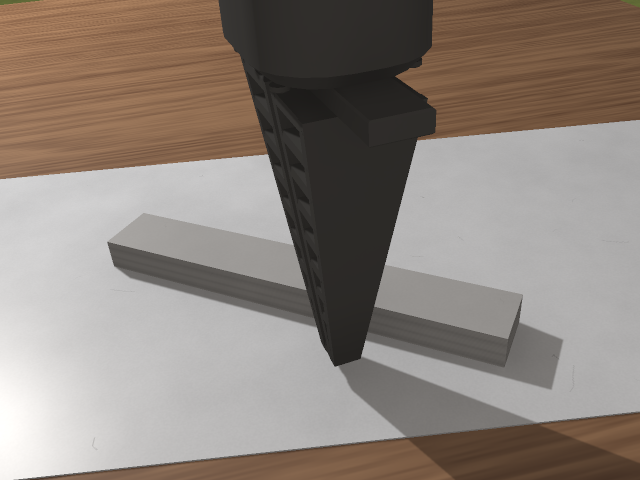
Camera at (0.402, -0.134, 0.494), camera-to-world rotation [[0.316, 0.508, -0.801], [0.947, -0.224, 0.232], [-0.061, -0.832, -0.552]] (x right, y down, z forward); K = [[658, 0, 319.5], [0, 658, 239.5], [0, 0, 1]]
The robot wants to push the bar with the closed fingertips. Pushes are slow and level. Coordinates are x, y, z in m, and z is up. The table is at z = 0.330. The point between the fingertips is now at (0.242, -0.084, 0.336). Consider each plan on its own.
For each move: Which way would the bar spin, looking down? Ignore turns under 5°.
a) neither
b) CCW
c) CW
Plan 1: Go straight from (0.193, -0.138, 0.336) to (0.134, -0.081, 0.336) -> c
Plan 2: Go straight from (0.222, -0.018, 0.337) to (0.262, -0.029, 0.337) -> c
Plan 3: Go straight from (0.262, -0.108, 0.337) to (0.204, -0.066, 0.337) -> b
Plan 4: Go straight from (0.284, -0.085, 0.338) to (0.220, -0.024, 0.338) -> b
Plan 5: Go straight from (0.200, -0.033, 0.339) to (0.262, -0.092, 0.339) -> c
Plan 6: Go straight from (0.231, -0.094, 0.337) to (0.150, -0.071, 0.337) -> b
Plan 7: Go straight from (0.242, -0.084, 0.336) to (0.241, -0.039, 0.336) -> b
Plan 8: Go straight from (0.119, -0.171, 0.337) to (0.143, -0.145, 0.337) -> a
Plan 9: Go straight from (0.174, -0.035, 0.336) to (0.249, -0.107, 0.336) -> c
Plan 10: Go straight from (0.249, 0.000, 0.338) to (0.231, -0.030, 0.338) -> a
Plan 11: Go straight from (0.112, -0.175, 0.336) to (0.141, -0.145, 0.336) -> a
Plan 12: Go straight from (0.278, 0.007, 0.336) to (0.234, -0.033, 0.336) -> a
